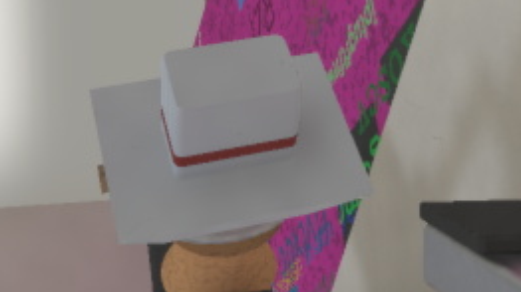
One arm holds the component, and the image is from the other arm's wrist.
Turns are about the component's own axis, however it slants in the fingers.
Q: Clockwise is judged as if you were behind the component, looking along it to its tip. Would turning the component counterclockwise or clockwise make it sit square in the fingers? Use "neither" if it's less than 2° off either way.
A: Counterclockwise
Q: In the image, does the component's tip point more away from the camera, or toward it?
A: Toward
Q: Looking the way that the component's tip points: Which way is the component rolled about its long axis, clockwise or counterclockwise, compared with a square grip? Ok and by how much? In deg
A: Clockwise, 5°
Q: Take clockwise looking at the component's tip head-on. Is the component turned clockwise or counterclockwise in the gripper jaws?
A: Counterclockwise
